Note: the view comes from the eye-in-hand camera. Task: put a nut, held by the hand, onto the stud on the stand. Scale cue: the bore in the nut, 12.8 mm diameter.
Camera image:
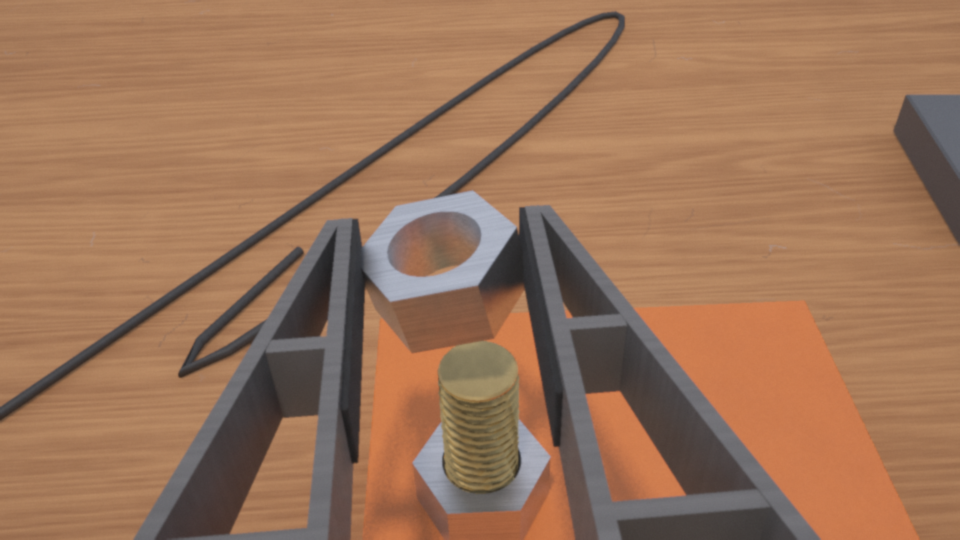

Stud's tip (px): [477, 367]
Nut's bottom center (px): [452, 296]
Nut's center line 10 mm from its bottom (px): [434, 243]
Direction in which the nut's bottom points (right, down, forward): [0.21, 0.72, 0.66]
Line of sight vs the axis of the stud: 42°
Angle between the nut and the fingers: 88°
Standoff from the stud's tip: 10.1 mm
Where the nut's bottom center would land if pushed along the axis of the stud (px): [455, 346]
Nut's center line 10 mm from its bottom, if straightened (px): [448, 241]

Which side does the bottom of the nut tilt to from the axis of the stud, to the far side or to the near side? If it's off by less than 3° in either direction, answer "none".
none

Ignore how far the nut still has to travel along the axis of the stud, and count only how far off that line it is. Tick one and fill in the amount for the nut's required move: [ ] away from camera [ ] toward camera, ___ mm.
Toward camera, 4.4 mm

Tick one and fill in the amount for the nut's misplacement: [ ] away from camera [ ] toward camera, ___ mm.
Away from camera, 4.4 mm

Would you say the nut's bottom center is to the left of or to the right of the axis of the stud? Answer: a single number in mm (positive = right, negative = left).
-3.1

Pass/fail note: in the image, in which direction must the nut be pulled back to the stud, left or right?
Right
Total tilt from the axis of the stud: 11°
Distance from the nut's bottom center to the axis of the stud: 5.4 mm
